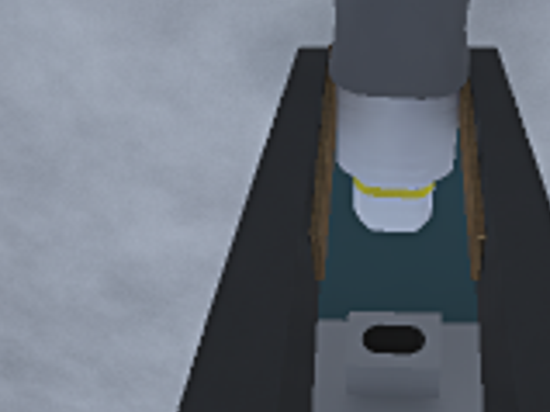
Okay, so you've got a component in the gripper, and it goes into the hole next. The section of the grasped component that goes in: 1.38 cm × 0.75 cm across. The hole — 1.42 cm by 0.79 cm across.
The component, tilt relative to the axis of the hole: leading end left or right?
left
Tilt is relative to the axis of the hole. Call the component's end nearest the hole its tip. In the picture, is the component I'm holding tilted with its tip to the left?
Yes
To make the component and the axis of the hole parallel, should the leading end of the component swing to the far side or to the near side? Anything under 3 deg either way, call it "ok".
ok
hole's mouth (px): (393, 339)
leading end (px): (392, 219)
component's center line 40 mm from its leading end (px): (400, 37)
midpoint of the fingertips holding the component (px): (397, 64)
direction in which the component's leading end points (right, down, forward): [-0.03, 0.80, 0.60]
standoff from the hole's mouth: 43.1 mm
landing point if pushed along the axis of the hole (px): (393, 346)
